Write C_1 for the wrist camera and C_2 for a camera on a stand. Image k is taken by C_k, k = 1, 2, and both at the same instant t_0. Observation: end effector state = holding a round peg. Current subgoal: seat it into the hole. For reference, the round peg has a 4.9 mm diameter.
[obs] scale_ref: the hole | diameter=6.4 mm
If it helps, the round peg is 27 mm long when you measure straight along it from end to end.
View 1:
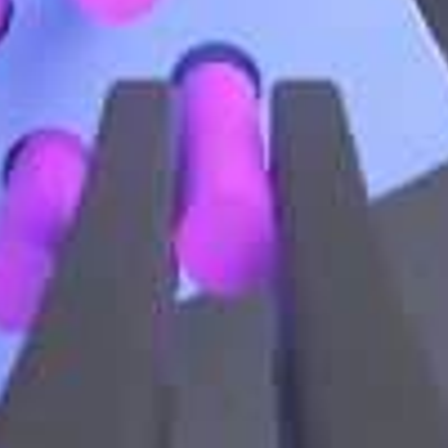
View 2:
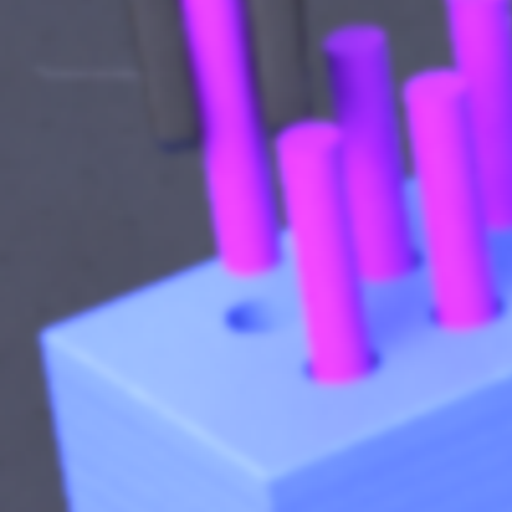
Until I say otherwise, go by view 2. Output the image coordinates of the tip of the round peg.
(253, 261)
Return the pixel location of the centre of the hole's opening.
(262, 315)
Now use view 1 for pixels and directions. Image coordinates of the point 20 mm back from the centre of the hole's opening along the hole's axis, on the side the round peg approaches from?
(221, 177)
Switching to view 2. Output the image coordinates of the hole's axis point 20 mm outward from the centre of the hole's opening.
(229, 100)
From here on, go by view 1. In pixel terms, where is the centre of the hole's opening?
(215, 89)
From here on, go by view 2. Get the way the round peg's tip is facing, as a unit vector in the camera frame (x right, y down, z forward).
[0.10, 0.91, 0.41]
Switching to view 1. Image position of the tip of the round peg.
(217, 101)
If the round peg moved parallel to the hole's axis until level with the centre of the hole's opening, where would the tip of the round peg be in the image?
(215, 81)
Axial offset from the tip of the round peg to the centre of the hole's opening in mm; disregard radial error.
5.3 mm
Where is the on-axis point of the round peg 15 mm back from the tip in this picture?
(222, 170)
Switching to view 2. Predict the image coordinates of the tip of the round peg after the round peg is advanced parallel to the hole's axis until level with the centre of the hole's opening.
(262, 318)
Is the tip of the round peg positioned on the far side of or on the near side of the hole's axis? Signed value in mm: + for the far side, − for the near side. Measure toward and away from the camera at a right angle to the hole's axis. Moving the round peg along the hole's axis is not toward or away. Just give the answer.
-0.5
